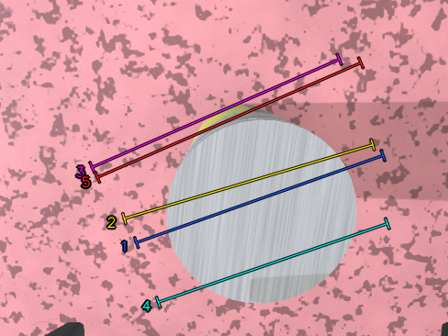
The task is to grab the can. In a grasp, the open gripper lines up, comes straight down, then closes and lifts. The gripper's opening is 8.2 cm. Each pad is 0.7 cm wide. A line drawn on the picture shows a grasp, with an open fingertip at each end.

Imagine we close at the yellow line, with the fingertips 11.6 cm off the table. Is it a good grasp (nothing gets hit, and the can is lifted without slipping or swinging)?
Yes
